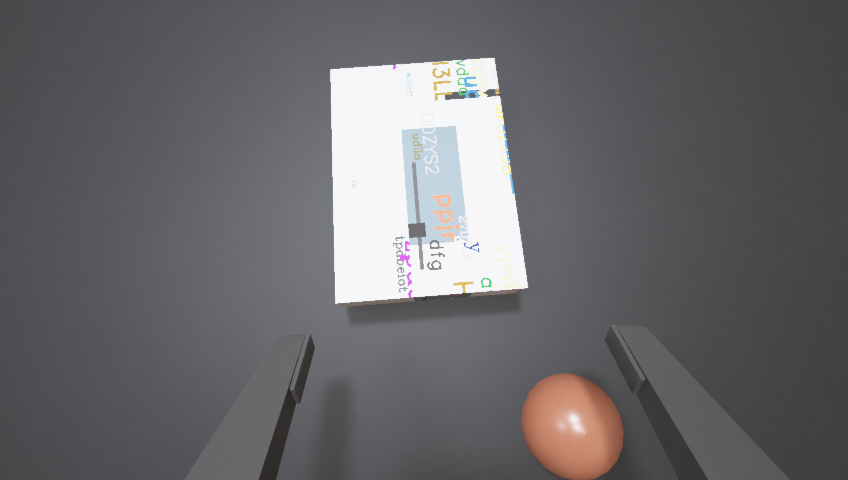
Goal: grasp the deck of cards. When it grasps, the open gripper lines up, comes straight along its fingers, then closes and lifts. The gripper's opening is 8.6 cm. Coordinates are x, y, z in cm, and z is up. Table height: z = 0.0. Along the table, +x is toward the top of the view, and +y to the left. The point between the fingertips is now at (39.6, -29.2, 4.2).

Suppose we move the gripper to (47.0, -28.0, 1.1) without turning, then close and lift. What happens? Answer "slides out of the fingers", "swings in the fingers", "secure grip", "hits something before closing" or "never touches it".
secure grip

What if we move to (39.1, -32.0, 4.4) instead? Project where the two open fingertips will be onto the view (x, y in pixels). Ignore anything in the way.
(409, 360) and (712, 352)
